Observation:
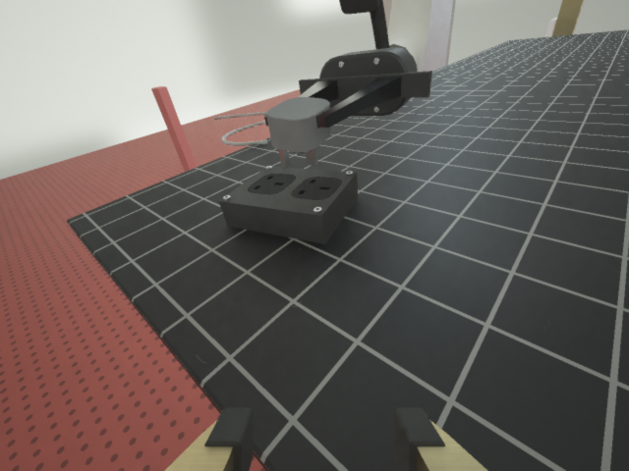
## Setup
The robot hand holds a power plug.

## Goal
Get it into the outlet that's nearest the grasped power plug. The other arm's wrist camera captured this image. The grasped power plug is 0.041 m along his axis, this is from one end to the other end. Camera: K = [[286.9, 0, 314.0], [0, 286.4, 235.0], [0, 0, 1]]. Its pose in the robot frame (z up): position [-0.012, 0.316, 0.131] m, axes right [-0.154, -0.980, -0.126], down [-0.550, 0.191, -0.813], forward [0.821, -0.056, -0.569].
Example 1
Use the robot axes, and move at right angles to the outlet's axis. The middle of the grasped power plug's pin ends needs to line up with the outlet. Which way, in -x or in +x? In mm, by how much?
+x, 13.6 mm
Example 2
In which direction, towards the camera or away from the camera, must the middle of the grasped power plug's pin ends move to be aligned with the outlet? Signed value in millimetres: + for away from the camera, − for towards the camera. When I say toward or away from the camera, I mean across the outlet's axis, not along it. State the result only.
14.3
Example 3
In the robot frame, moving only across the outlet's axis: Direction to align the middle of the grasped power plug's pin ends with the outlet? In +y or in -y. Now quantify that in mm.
-y, 8.7 mm
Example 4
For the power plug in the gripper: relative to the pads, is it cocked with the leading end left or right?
left
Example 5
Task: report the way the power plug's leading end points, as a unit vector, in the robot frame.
[0.13, 0.04, -0.99]
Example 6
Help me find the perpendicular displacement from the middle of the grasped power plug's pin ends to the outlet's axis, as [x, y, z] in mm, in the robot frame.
[13.6, -8.7, 0.0]
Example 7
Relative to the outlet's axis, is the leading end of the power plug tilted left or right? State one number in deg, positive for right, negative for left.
-3
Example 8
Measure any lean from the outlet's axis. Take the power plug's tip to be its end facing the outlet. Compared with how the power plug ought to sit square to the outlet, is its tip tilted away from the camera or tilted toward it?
Away from the camera
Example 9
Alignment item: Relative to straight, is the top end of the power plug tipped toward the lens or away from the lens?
The top end is tipped 7° toward the lens.
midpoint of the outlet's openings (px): (316, 187)
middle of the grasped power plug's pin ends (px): (304, 162)
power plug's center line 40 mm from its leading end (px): (298, 109)
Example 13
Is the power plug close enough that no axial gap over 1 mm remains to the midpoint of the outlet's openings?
no
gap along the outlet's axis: 29.1 mm
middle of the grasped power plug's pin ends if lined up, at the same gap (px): (312, 155)
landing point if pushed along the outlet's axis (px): (309, 196)
